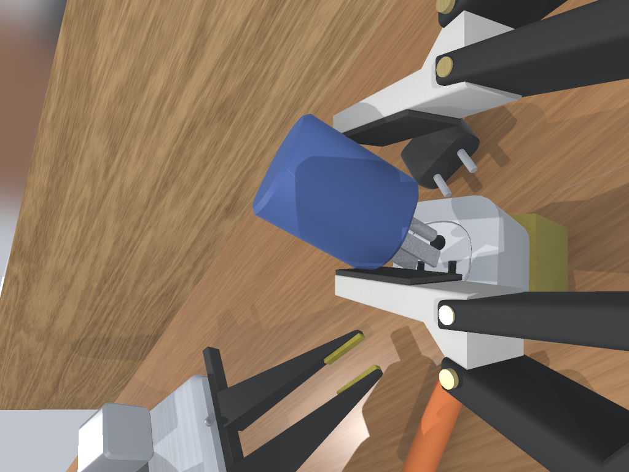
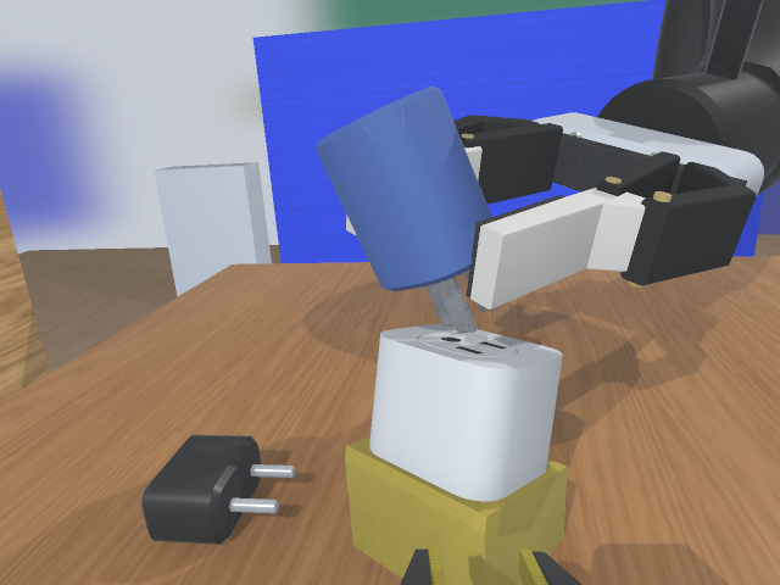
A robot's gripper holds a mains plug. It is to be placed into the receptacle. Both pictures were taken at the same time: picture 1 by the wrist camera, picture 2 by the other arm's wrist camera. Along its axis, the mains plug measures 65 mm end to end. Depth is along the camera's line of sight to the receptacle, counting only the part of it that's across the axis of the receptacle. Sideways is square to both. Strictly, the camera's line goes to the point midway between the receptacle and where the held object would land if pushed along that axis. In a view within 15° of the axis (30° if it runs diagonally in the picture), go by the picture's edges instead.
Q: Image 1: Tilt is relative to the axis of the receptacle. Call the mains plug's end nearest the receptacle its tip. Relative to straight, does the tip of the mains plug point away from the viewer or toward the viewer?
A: toward
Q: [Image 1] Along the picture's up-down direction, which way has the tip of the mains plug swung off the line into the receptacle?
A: Downward
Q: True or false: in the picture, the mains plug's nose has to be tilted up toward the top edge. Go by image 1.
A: True
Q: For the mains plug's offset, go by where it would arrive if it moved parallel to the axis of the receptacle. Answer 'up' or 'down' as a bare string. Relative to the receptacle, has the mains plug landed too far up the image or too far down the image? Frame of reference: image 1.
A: up
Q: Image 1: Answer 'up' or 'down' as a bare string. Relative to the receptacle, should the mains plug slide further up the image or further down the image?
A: down
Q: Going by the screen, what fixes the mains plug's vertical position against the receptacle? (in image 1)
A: Bring it lower
